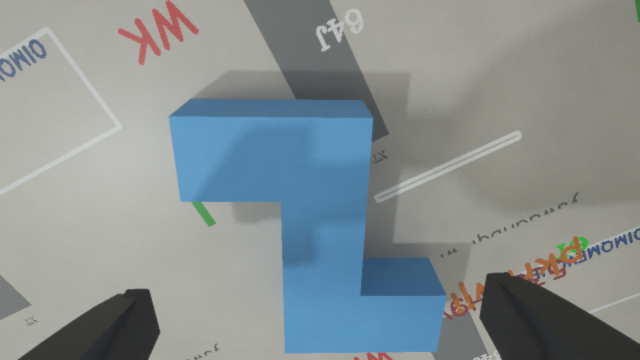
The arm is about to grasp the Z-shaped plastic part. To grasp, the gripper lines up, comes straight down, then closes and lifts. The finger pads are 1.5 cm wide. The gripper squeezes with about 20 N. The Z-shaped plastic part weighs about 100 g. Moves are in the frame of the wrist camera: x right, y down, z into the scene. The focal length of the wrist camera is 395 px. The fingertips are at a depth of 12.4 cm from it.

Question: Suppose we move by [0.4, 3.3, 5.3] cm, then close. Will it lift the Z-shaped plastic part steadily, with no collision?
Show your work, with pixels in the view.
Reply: Open fingertips: [213, 346] and [441, 335]
Their height above the table: 1.0 cm
Way in: clear.
The fingers overlap it by 1.5 cm from their tips.
They meet a corner or a slope.
That's too steep for friction to hold.
Answer: No.
